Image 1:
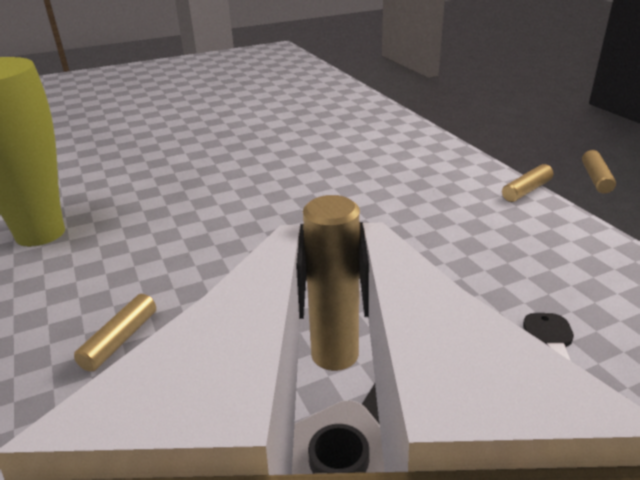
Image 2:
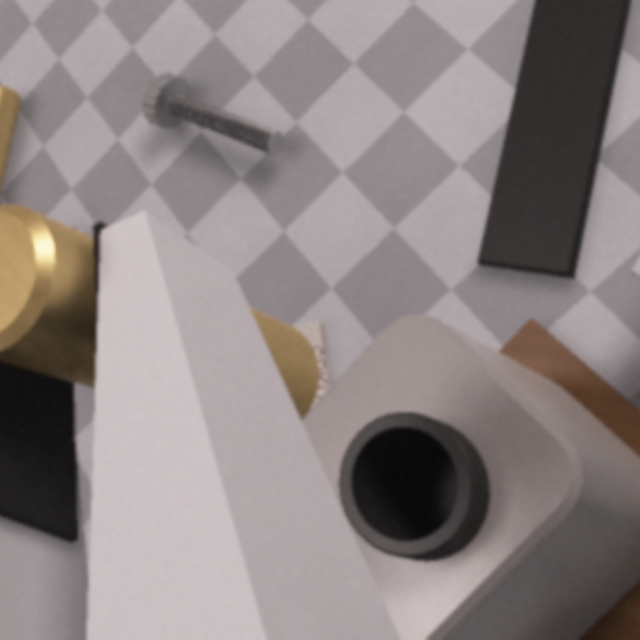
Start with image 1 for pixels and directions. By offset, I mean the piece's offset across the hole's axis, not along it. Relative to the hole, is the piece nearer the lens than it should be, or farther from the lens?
Farther
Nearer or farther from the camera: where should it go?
nearer
